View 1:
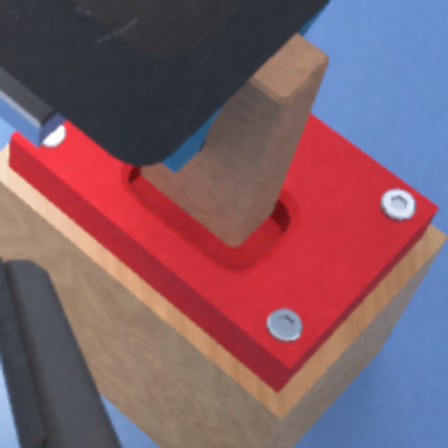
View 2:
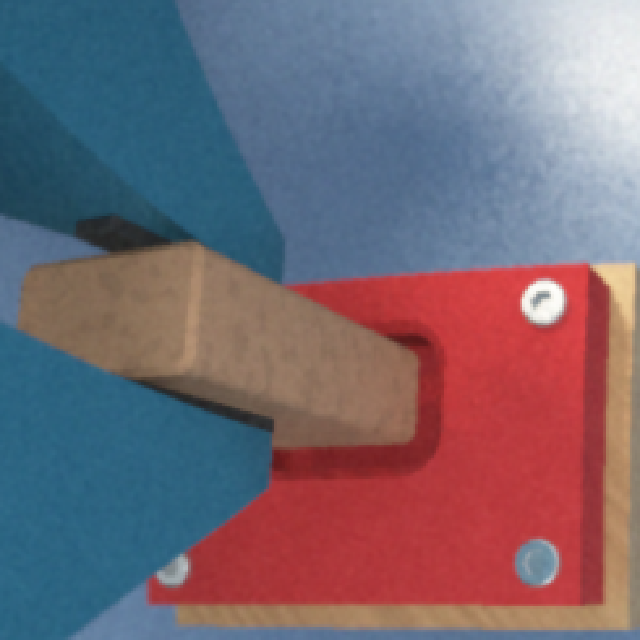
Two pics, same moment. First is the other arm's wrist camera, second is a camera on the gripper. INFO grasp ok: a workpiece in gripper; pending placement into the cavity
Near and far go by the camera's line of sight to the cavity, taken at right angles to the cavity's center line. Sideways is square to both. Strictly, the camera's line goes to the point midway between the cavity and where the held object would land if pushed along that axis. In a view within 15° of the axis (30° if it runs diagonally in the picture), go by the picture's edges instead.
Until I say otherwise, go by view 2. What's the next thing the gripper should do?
It's lined up and straight, so push it straight in.
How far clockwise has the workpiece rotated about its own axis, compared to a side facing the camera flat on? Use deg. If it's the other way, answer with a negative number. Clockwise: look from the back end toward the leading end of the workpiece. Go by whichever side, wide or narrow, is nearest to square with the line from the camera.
-19
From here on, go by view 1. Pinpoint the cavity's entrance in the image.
[209, 194]
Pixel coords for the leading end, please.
[205, 191]
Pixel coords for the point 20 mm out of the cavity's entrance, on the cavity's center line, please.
[224, 145]
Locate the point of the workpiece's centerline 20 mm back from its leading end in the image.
[220, 141]
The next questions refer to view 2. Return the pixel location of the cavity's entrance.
[336, 400]
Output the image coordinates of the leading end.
[342, 400]
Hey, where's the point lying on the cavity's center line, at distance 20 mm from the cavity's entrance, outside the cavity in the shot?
[265, 376]
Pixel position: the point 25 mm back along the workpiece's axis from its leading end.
[251, 368]
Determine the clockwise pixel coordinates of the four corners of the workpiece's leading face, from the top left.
[276, 365], [416, 356], [412, 438], [272, 444]
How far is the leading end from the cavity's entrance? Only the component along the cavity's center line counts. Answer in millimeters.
0 mm
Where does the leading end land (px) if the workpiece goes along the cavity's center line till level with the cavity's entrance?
[342, 401]
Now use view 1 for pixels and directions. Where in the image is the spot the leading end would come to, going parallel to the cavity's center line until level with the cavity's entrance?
[205, 191]
